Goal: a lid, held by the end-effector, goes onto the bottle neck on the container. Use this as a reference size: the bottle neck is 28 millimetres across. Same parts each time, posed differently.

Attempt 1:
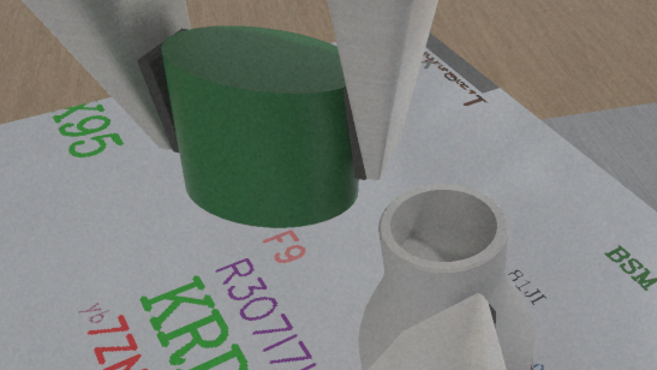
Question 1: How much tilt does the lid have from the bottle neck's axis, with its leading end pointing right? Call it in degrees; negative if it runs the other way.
-11

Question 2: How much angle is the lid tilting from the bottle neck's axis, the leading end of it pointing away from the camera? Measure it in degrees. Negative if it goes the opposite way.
-9

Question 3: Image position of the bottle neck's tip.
[444, 223]

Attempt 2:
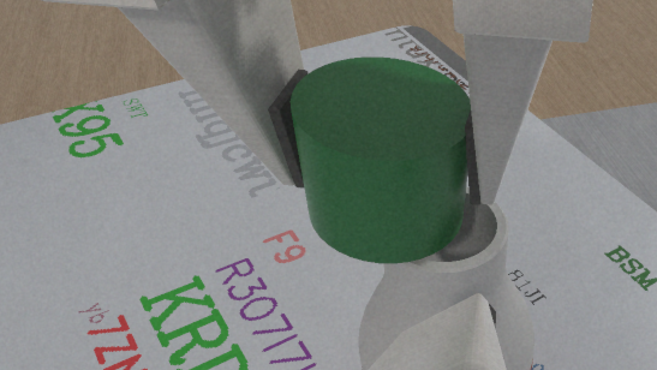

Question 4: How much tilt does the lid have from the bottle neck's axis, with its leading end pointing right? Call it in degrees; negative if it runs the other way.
-4

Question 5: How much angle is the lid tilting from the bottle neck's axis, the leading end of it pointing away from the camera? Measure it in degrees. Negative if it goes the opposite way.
2

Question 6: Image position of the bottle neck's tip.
[444, 223]

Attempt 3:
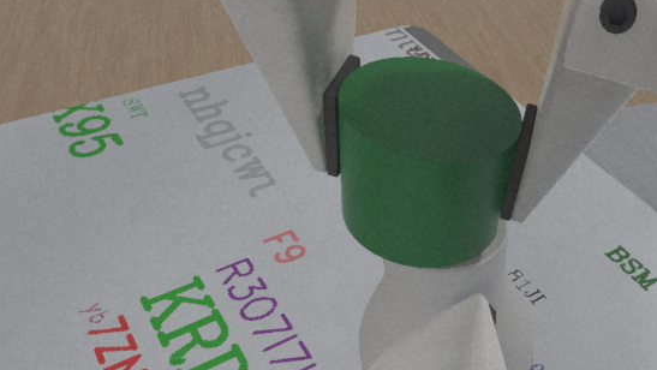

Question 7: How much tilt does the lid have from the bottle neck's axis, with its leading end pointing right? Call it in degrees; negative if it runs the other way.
-8

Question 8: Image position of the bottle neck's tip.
[444, 223]
